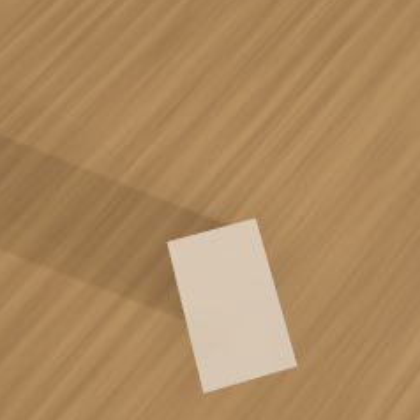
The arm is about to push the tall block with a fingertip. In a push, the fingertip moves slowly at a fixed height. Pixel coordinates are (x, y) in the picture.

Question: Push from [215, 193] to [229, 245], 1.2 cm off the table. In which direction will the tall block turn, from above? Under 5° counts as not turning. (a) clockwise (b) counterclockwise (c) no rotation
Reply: a

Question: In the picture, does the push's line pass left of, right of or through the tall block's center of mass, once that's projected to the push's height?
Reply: Right of it

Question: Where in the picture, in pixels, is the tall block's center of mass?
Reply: [223, 285]

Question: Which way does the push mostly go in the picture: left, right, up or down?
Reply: down
